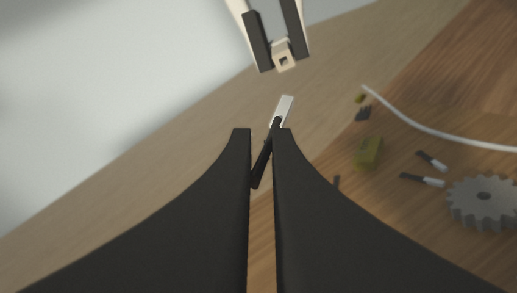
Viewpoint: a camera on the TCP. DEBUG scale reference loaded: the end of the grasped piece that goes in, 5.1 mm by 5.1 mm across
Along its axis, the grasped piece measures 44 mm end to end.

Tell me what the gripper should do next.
Tilt the grasped piece's rear end 20° right and 6° to the near side, pivoting on its tip. Roll it 26° counterclockwise, as seen from its rear end. Shift the grasped piece 0.8 mm right and 9.3 mm to the far side. Then slide it straight in.
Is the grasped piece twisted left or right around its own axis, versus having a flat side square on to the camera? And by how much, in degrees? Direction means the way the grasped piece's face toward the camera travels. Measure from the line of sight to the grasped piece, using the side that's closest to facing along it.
Unclear from this view: probably between 38° left and 8° left. A closer look or another angle would help.
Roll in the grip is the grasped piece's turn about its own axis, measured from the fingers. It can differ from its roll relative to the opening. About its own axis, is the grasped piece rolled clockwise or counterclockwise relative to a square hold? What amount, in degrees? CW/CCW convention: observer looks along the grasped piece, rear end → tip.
Can't tell exactly from this view: somewhere between 13° clockwise and 17° counterclockwise. I'd look again from closer, or from another side.
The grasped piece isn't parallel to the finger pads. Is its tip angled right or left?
right
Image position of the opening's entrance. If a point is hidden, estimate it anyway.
(283, 61)
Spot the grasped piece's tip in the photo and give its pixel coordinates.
(288, 100)
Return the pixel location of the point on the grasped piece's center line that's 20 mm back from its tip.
(274, 132)
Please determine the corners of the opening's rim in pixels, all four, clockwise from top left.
(278, 59), (286, 55), (289, 63), (281, 66)
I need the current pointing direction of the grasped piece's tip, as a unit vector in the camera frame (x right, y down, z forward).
[0.32, -0.73, 0.61]
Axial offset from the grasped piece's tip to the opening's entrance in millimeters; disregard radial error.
64.2 mm
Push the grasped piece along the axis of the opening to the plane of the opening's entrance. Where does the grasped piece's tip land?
(280, 46)
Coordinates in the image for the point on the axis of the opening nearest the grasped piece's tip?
(292, 117)
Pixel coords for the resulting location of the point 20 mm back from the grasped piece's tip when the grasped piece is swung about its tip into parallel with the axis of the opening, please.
(292, 127)
